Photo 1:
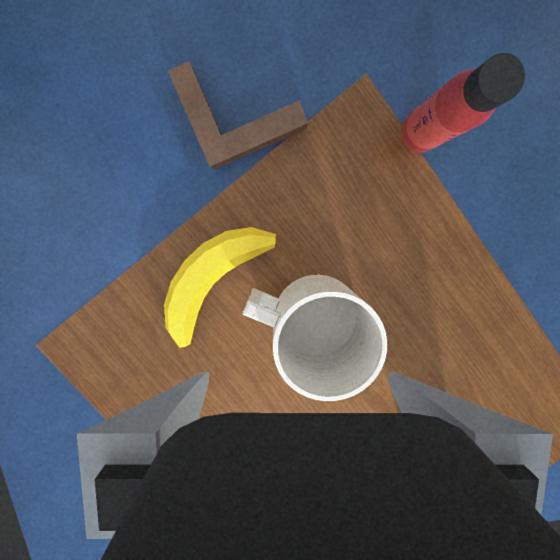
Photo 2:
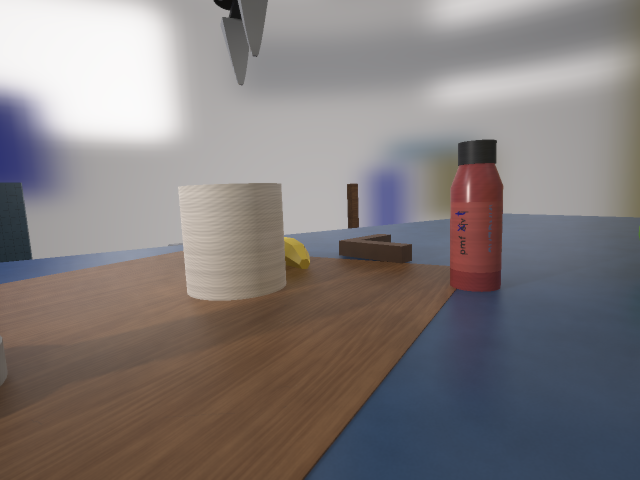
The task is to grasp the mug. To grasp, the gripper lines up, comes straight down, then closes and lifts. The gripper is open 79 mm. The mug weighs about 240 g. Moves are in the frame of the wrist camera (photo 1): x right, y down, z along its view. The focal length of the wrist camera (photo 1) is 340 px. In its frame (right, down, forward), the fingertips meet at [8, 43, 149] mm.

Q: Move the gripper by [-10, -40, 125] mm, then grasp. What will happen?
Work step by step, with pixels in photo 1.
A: Open fingertips: [228, 282] and [326, 283]
Their height above the table: 65 mm
Way in: a finger hits the mug at [331, 292].
Answer: A finger hits the mug on the way in.
